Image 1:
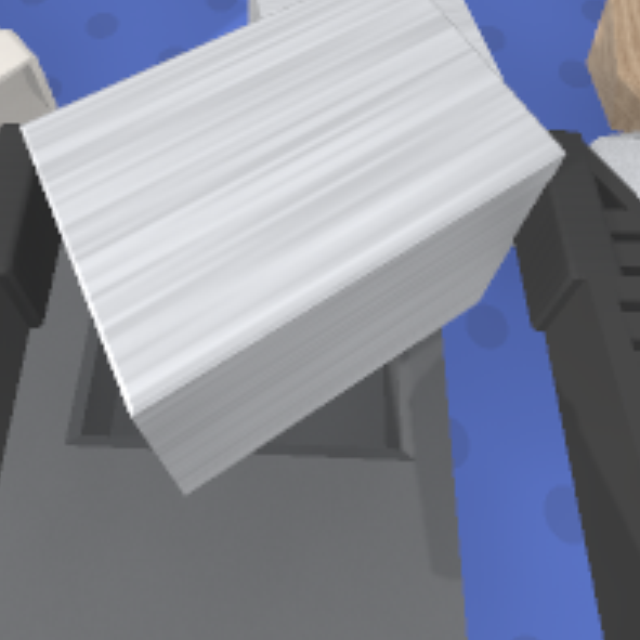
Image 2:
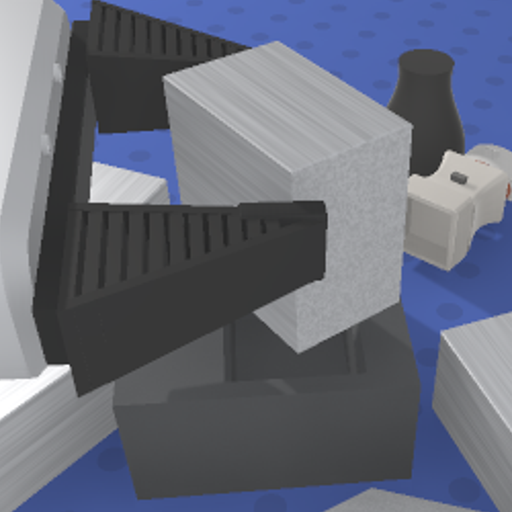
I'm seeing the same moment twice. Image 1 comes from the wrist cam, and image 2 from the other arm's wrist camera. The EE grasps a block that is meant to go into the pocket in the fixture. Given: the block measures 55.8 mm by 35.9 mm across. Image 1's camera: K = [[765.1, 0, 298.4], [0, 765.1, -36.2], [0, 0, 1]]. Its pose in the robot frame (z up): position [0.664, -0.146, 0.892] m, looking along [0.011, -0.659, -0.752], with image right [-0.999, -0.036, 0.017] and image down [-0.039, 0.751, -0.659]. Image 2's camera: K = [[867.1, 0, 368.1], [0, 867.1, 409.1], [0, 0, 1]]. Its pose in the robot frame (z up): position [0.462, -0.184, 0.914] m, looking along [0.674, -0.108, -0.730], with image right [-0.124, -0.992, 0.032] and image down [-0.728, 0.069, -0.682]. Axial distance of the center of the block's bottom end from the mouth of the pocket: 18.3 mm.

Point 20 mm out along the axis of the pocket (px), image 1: (245, 291)
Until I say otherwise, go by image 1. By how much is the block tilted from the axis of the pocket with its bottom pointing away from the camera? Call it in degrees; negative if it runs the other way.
0
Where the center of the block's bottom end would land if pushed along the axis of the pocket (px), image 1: (287, 324)
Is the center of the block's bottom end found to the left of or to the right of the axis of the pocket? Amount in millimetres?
Right, 7.5 mm
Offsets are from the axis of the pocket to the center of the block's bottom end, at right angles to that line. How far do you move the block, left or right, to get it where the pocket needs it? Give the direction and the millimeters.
7.5 mm left
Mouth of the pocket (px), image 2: (289, 309)
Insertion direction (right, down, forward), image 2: [-0.03, 0.68, 0.73]
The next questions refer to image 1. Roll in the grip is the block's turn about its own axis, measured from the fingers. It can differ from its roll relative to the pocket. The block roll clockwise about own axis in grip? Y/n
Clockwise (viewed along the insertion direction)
No
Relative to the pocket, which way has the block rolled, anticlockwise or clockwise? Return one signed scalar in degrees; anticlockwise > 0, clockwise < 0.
32
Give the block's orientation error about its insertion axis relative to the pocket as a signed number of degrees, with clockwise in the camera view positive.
-32°
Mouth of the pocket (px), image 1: (248, 326)
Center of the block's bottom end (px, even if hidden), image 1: (288, 293)
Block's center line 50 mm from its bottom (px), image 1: (291, 160)
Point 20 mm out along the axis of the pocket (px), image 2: (287, 257)
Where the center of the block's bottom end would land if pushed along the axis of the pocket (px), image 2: (293, 324)
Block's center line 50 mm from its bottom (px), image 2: (284, 120)
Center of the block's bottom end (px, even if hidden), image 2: (291, 277)
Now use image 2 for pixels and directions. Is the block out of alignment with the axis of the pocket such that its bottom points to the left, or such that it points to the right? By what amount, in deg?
0°
